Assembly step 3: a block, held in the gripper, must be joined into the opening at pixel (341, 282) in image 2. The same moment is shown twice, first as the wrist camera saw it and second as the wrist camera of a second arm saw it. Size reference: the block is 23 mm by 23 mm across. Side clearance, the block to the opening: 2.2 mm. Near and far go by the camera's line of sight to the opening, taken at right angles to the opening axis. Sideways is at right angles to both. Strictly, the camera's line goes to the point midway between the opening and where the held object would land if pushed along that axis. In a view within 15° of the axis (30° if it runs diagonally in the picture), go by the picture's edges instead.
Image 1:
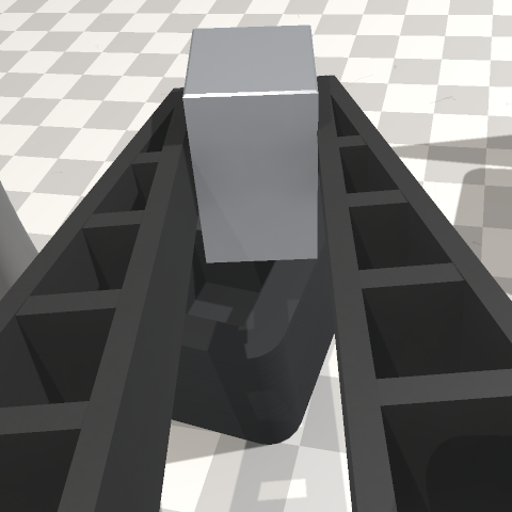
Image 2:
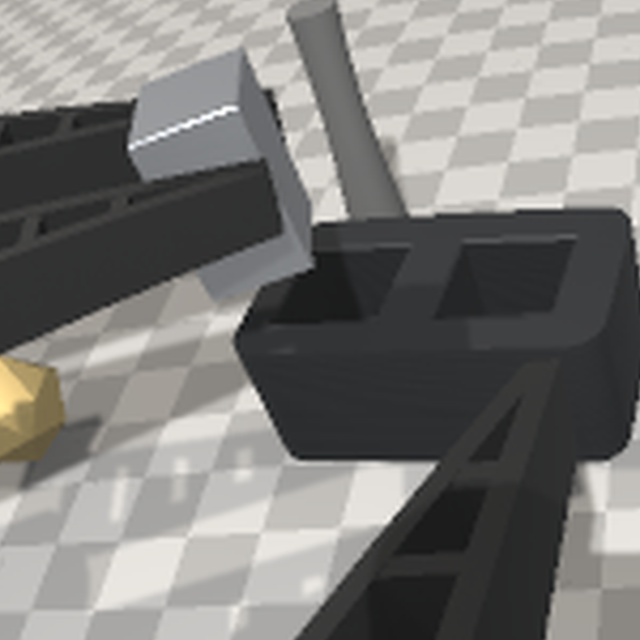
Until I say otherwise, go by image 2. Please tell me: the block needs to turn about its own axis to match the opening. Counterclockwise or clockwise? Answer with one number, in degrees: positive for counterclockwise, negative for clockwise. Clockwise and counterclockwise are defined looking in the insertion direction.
-22

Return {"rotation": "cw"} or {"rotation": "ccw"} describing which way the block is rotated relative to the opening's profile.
{"rotation": "ccw"}

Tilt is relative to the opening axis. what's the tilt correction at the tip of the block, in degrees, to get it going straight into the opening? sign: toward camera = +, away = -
+5°

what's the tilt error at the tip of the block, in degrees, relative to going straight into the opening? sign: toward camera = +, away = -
-5°

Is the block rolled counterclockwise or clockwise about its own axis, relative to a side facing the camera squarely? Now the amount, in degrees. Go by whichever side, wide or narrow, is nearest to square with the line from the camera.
clockwise, 17°

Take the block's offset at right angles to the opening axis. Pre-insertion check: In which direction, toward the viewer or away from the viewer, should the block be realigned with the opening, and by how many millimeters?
Away from the viewer, 13.1 mm

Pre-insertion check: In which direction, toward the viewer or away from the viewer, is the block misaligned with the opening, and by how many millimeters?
Toward the viewer, 13.1 mm
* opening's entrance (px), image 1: (213, 271)
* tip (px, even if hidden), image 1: (261, 222)
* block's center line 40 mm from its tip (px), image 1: (251, 69)
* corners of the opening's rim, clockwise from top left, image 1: (189, 226), (282, 242), (242, 324), (140, 302)
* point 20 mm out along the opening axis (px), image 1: (198, 213)
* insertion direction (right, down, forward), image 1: [0.11, 0.78, 0.62]
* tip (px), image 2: (263, 251)
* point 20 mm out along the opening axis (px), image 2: (315, 215)
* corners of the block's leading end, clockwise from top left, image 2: (219, 235), (309, 204), (311, 268), (215, 301)
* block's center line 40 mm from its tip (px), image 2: (190, 104)
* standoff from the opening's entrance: 2.45 cm
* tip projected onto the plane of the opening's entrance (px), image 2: (299, 335)
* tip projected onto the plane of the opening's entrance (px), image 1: (276, 296)

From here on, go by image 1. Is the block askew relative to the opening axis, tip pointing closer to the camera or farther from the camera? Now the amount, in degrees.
farther, 3°

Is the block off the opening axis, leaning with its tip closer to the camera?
no
